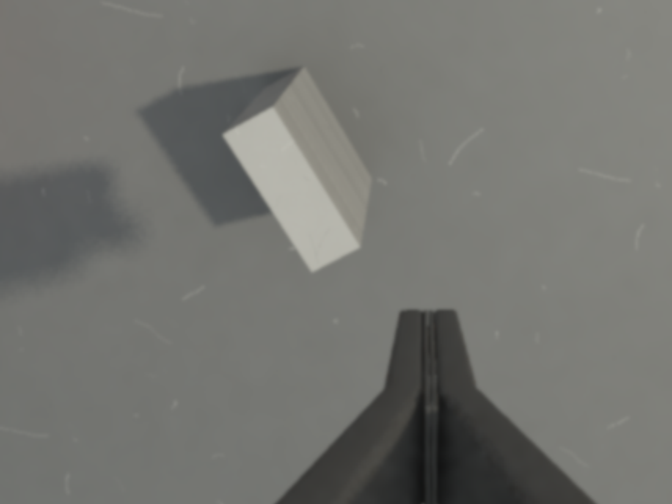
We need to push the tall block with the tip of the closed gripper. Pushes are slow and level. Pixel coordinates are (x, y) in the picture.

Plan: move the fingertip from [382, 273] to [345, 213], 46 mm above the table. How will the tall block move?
It slides along with almost no turn.
